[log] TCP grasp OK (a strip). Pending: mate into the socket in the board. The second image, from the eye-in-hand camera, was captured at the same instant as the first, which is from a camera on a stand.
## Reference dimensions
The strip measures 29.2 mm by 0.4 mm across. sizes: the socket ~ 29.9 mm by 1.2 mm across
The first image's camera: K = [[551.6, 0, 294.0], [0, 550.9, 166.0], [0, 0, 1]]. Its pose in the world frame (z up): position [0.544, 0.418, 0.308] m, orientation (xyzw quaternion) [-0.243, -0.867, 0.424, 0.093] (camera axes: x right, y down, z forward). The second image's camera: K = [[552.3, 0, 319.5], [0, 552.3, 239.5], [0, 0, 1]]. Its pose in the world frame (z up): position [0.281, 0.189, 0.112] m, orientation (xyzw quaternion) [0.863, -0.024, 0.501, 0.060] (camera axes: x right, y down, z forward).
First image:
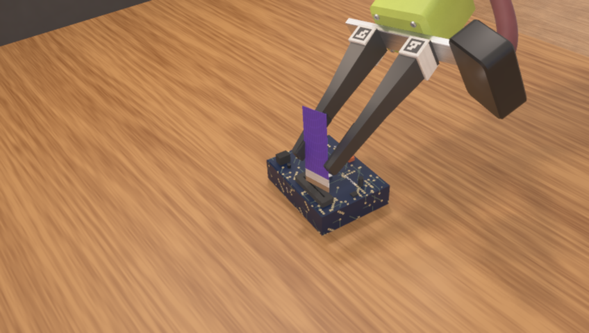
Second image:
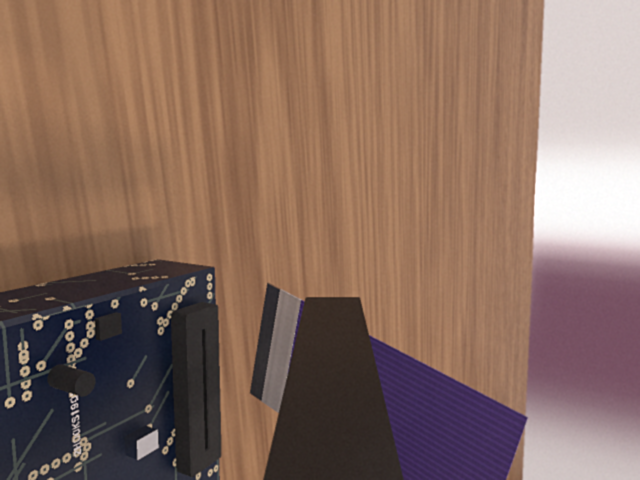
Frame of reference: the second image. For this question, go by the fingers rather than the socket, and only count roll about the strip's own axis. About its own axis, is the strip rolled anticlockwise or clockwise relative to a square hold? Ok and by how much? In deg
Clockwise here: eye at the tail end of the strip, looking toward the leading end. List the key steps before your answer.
Across its leading end, its midline runs from (250,390) to (267,285)
Square in the fingers, that would run from (257,385) to (259,289)
So it's rolled about 10° clockwise
Final answer: Clockwise, 10 deg
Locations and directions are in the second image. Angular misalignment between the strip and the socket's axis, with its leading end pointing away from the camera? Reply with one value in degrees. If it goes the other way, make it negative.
1
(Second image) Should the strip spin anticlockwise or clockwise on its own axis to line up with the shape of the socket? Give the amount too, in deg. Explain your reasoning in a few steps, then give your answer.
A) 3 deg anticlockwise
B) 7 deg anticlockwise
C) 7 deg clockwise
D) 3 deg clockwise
Across its leading end, its midline runs from (250,390) to (267,285)
Matched to the socket, that would run from (248,391) to (269,285)
So it's rolled about 3° anticlockwise
Final answer: D
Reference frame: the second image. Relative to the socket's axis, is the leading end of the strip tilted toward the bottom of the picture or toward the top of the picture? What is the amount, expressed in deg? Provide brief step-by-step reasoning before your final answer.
Leading end at (258,339)
50 mm back along its center line: (452,457)
If it were straight, that would be at (475,384)
The difference has a component of 76.2 px toward the bottom of the picture
At about 5.6 px/mm, that's 76.2 / 5.6 = 13.6 mm
Its tail end leans asin(13.6 / 50) = 16° that way, so its leading end points toward the top of the picture
Final answer: Up, 16 deg
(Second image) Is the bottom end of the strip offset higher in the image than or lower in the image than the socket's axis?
Higher
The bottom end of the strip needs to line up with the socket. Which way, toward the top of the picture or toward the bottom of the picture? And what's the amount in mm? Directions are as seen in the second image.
Down, 14.0 mm
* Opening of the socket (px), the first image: (313,186)
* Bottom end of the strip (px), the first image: (317,186)
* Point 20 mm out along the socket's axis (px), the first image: (313,166)
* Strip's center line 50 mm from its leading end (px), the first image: (314,122)
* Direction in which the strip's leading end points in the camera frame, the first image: [0.06, 0.92, 0.39]
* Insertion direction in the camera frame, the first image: [0.05, 0.78, 0.62]
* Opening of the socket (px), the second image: (206,390)
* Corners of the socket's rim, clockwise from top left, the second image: (202,331), (206,329), (209,447), (205,449)
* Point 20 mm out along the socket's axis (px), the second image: (275,409)
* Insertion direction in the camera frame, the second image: [-0.87, -0.08, 0.49]
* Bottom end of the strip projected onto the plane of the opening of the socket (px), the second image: (218,331)
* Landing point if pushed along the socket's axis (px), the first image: (317,198)
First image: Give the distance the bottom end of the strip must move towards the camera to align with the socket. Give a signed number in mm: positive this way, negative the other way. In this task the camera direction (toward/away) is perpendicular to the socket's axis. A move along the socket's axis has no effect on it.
-13.8
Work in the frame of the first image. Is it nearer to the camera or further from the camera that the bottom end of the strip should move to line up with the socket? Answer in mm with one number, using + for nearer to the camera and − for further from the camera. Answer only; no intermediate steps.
-13.8
